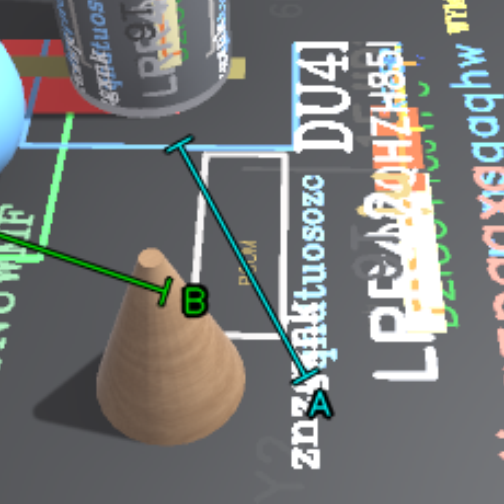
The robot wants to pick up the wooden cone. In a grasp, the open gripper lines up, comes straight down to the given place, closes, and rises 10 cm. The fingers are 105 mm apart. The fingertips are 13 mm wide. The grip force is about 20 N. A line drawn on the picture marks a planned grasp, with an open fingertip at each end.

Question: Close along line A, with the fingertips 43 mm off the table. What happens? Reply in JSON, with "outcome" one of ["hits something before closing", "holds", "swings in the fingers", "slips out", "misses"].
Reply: {"outcome": "misses"}
